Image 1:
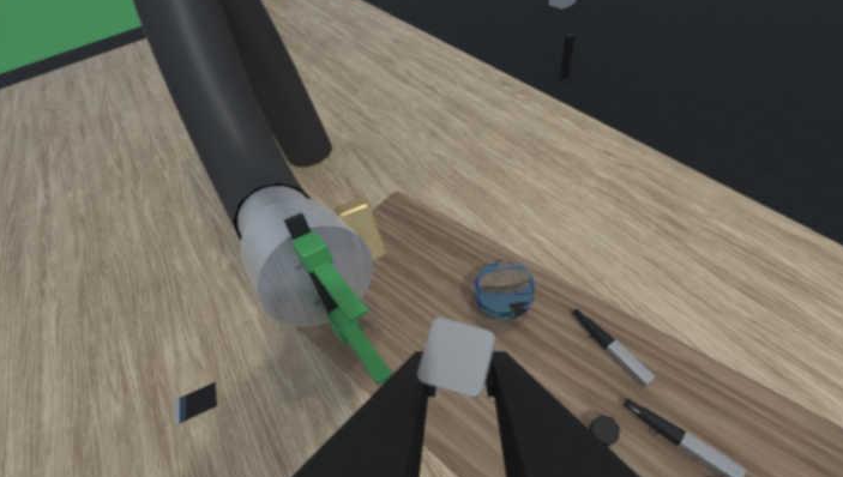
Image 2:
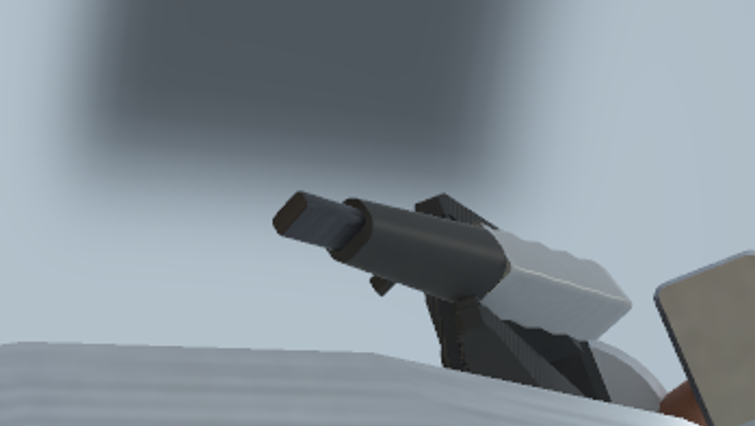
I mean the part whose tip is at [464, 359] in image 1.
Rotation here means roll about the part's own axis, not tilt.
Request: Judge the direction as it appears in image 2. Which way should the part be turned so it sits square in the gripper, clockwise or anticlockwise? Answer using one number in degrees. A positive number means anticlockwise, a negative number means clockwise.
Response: -16
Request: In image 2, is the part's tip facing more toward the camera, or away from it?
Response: Toward
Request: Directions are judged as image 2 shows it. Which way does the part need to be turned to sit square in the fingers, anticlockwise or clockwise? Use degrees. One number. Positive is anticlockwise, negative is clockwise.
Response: -16
